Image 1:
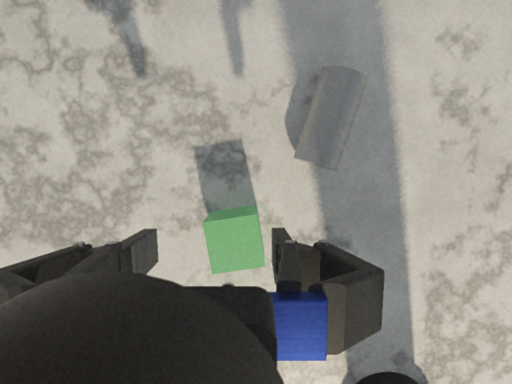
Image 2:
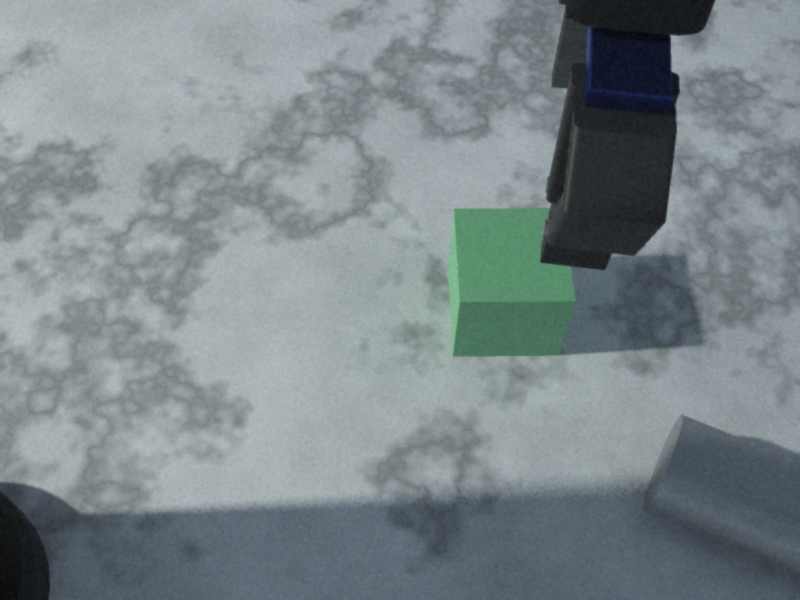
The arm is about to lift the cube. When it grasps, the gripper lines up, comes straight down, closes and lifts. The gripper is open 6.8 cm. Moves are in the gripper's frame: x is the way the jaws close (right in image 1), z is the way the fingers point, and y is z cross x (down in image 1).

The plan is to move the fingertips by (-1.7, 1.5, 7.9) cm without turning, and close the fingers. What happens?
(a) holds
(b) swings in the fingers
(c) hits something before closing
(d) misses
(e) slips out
c
